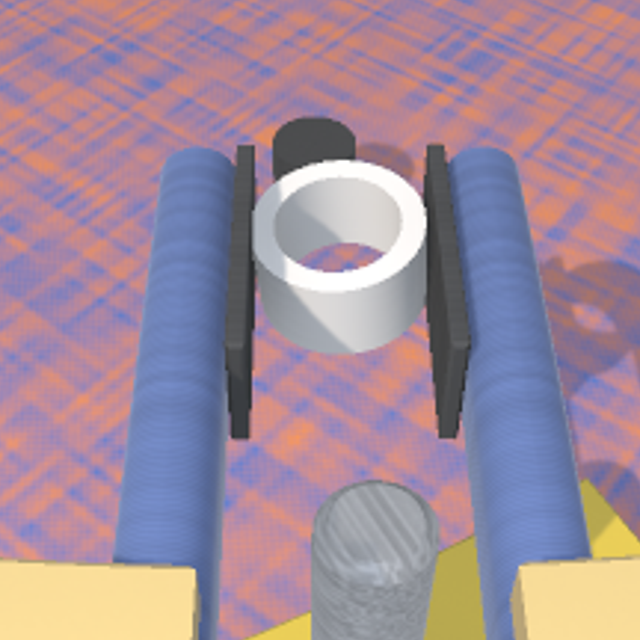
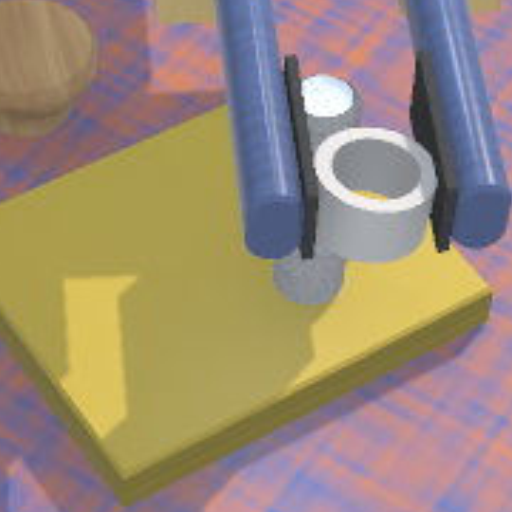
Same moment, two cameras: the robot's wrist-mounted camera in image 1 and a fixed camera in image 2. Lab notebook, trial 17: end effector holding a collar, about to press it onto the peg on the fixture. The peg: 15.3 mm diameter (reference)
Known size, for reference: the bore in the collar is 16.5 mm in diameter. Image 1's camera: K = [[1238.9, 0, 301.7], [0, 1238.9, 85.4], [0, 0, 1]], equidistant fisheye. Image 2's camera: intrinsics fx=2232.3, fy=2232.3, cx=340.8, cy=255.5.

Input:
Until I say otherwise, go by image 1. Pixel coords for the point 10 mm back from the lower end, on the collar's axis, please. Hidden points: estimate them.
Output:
[339, 239]

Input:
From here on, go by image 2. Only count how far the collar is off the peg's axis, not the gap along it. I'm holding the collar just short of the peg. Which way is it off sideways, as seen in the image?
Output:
Right.

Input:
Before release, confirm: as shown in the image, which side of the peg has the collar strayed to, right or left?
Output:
Right

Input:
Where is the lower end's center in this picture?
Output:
[365, 221]

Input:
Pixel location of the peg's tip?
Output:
[324, 95]

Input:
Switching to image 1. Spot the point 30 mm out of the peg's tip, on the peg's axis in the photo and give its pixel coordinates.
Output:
[390, 357]

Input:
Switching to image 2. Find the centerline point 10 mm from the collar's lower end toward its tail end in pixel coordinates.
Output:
[373, 181]

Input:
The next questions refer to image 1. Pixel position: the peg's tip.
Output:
[377, 522]

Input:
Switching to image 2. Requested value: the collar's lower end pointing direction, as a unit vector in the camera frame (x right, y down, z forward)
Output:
[-0.14, 0.71, 0.69]

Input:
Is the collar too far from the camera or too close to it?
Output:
Too close to the camera, by 34.5 mm.

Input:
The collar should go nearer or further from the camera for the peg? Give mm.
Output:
Further, 34.5 mm.

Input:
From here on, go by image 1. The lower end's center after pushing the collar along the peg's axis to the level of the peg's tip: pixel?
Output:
[343, 305]

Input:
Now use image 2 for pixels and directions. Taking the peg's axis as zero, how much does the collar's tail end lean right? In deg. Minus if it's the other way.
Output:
4

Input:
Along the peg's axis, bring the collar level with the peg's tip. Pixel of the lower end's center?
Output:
[364, 233]

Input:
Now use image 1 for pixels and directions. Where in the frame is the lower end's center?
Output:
[344, 288]

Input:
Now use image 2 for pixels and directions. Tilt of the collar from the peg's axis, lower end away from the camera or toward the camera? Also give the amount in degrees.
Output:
toward, 6°

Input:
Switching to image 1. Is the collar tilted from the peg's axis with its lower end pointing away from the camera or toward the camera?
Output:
away

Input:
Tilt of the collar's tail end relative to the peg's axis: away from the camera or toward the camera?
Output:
toward
